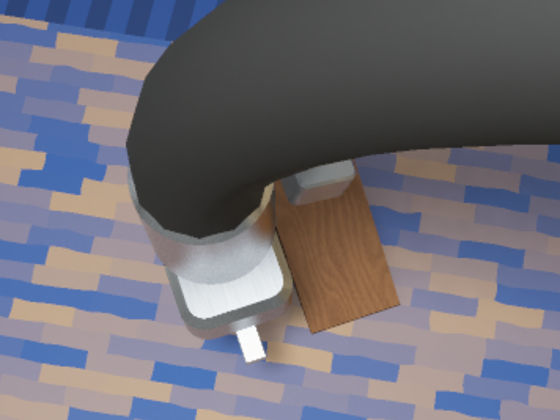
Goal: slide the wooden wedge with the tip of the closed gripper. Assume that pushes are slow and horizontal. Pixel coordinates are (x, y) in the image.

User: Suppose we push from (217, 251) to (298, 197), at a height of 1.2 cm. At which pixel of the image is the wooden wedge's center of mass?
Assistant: (324, 228)

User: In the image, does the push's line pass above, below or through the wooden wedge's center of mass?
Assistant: Above it

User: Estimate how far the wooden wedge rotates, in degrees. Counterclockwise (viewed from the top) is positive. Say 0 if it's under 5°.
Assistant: -22
